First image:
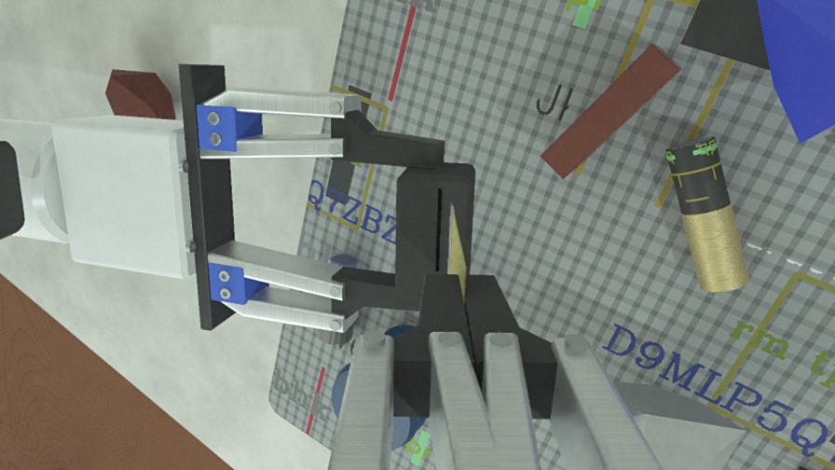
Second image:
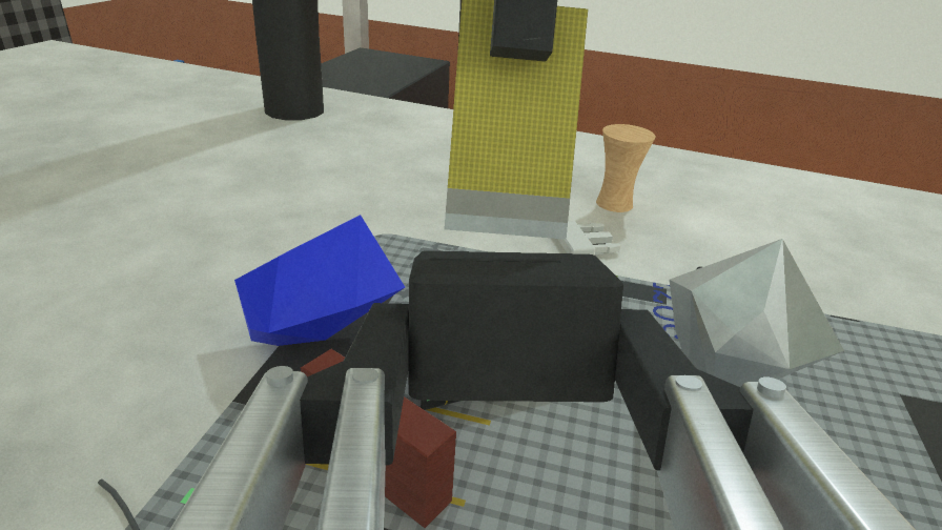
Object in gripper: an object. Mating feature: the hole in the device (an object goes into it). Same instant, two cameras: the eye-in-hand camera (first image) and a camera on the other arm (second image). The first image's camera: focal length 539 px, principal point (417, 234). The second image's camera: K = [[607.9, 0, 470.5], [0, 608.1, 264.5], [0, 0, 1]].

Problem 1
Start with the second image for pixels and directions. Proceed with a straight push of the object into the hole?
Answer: No. Tilt the object's back end 3° left and 9° to the near side, pivoting on its leading end. Shift the object 0.0021 m left and 0.0046 m to the near side. Then slide it straight in.
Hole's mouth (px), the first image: (438, 231)
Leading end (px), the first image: (449, 243)
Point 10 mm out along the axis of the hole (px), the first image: (435, 239)
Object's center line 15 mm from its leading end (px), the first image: (452, 260)
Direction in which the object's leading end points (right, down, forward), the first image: [0.00, -0.35, 0.94]
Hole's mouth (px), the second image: (495, 260)
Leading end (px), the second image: (505, 234)
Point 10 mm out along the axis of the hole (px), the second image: (497, 219)
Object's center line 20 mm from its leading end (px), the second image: (512, 151)
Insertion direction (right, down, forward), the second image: [-0.03, 0.97, 0.23]
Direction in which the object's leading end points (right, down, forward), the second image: [-0.08, 0.99, 0.09]
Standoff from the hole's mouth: 0.0055 m
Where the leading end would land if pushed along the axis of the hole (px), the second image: (504, 256)
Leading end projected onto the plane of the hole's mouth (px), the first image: (450, 238)
